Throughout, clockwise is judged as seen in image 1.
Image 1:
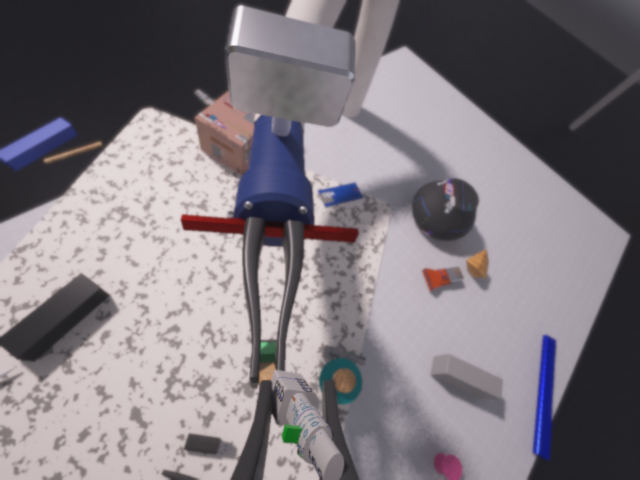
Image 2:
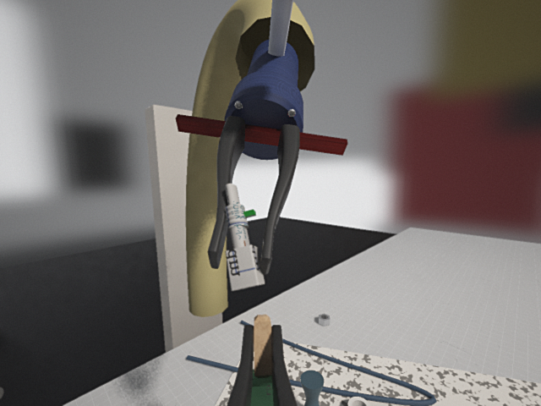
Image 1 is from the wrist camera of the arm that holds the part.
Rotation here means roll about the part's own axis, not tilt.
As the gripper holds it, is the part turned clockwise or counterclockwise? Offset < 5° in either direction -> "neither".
Clockwise
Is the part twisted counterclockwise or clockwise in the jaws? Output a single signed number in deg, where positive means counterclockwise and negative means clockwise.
-16
